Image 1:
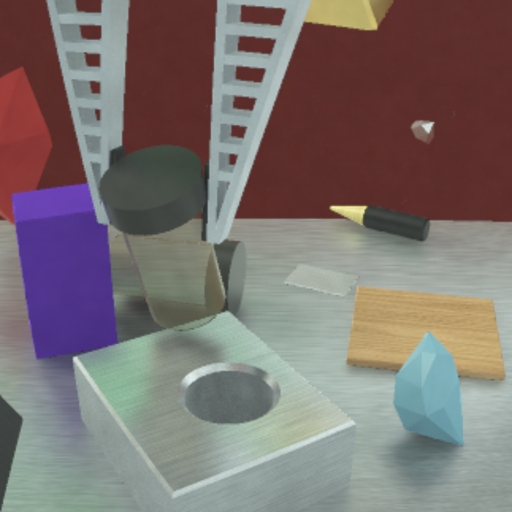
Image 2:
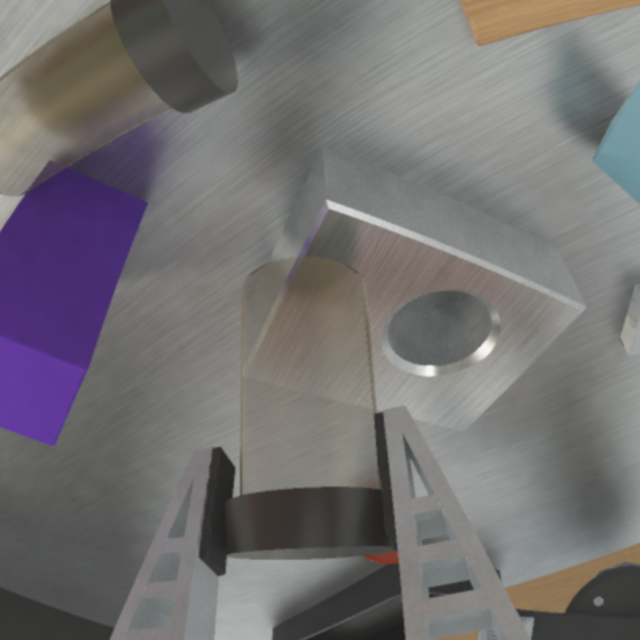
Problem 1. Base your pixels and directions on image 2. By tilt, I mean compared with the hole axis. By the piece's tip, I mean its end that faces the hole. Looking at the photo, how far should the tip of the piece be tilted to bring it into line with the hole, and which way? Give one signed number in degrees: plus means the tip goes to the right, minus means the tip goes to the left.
-2°

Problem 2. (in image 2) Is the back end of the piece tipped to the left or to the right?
left

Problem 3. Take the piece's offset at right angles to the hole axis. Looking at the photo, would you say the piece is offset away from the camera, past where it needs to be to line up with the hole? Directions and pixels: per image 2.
No

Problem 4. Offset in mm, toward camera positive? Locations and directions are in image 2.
30.7 mm

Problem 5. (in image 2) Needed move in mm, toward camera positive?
-30.7 mm

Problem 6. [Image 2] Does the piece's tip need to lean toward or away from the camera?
It needs to lean away from the camera.

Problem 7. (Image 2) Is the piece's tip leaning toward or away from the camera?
It's leaning toward the camera.

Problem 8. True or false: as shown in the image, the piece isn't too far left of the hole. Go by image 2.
False
